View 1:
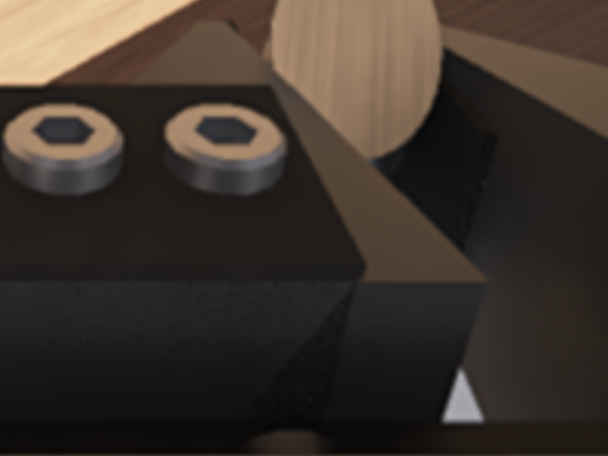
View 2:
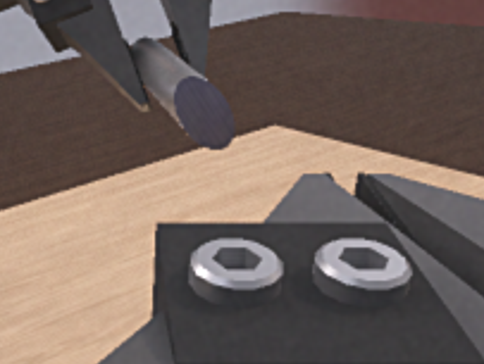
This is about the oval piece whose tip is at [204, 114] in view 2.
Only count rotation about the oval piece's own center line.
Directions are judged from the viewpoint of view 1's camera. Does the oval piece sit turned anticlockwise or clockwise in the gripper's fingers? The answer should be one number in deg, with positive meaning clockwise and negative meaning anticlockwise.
14.2

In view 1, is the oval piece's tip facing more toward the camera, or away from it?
Away

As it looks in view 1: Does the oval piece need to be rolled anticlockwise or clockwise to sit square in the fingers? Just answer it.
Anticlockwise
